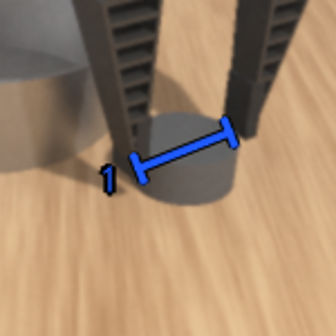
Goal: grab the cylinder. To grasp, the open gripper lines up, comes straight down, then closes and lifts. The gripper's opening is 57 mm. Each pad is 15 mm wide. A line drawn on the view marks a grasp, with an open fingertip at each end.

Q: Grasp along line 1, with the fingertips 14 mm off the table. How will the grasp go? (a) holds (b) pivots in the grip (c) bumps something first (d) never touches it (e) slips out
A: a
